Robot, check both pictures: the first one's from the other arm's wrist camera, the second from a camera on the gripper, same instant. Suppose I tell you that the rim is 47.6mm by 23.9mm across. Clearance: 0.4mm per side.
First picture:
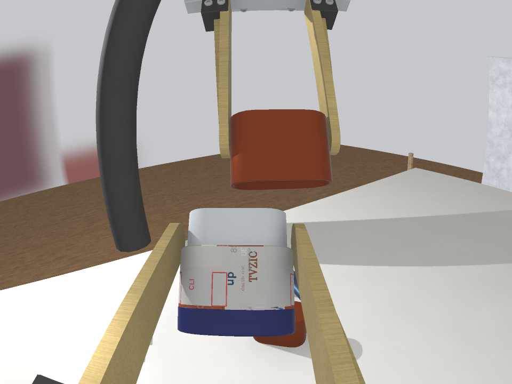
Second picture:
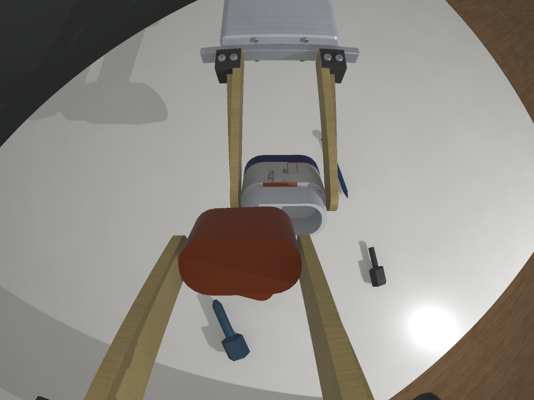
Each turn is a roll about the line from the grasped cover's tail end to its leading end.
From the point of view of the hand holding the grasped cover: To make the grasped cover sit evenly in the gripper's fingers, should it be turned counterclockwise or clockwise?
Clockwise
